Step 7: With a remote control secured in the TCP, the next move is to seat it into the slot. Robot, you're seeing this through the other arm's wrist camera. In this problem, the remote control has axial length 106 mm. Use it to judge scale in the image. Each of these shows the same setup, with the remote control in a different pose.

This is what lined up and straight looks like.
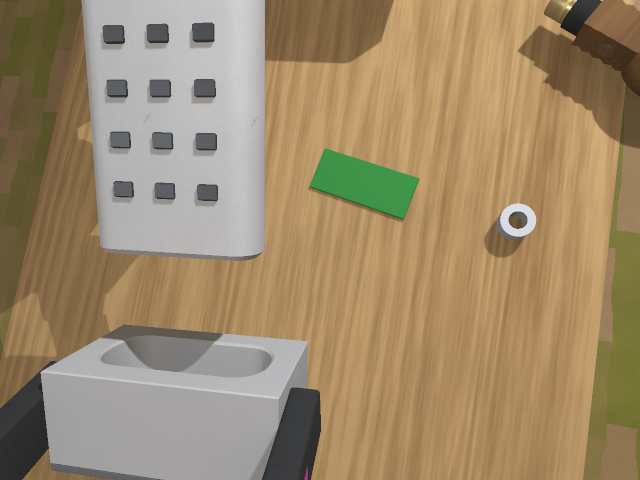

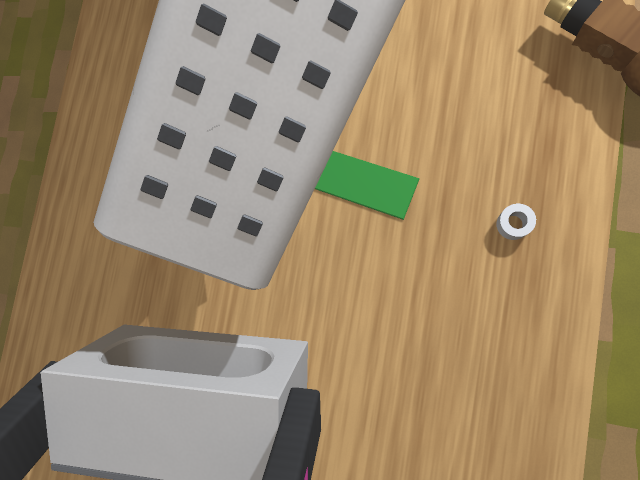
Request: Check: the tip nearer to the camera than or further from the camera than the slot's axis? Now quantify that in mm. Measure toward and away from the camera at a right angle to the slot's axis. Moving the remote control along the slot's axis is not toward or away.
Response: Nearer, 8 mm
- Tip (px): [186, 254]
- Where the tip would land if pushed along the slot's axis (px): [190, 365]

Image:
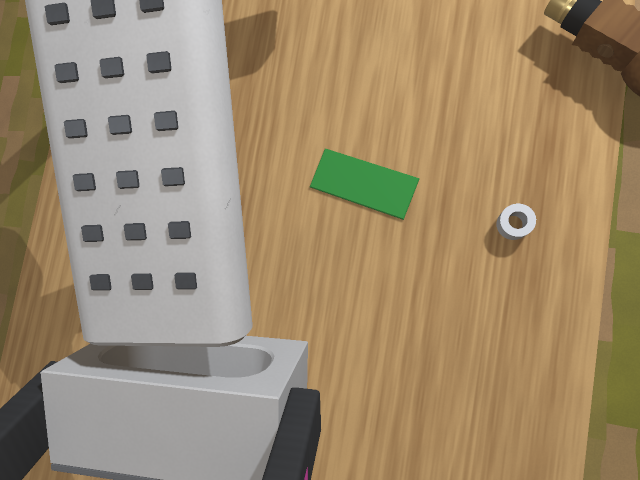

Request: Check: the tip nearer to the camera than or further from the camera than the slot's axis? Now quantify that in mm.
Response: Nearer, 7 mm
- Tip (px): [169, 336]
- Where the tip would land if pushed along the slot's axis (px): [170, 367]
